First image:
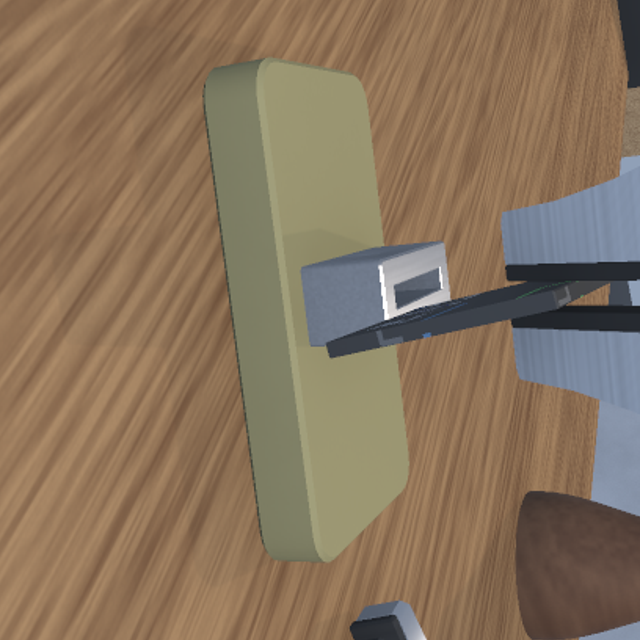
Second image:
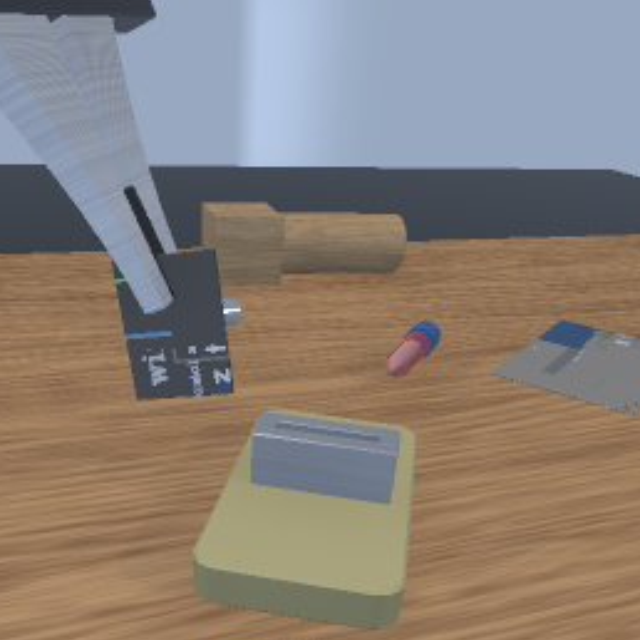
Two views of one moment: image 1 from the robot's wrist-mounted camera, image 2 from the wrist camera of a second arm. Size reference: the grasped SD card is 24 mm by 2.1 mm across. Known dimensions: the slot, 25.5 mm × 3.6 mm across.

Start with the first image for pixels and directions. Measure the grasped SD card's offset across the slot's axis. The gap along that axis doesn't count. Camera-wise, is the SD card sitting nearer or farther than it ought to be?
nearer
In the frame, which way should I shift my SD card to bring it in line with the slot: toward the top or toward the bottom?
top
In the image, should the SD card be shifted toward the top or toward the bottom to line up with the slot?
Toward the top
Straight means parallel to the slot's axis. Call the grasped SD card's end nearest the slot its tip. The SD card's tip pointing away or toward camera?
away
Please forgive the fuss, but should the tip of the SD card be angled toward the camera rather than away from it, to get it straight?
Yes
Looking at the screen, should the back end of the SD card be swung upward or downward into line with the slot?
downward
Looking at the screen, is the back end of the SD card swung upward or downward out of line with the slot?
upward
